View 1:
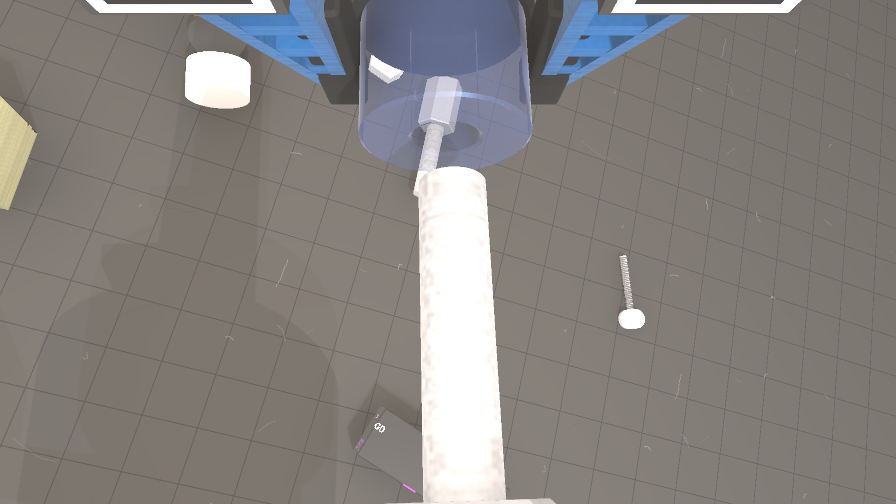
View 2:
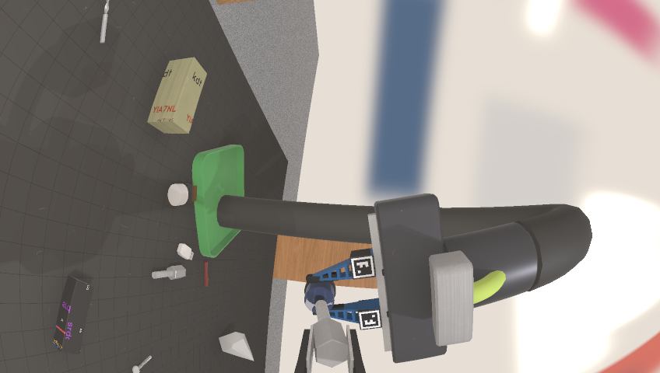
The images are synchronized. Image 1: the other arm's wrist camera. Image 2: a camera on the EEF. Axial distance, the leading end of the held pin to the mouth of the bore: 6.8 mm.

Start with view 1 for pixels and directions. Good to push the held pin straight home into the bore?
Not yet. Tilt the held pin's back end 7 degrees to the far side, pivoting on its tip. Shift the held pin 0.7 mm left and 1.4 mm to the far side. Then push it straight in.
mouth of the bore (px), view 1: (445, 139)
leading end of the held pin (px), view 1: (452, 183)
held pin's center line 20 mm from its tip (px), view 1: (458, 340)
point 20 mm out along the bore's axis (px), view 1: (448, 289)
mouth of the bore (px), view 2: (319, 300)
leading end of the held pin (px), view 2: (321, 305)
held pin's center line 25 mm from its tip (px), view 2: (324, 321)
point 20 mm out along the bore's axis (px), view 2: (318, 312)
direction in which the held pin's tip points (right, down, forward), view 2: [-0.12, 0.01, 0.99]
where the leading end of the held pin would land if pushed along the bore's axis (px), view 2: (321, 301)
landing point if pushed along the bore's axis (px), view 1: (450, 134)
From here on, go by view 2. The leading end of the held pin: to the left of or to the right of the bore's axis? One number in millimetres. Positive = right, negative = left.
+1.5
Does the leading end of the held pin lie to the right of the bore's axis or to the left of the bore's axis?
right
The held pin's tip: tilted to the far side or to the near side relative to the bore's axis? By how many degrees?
1 degree to the far side
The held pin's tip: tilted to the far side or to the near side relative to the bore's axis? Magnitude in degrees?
1 degree to the far side
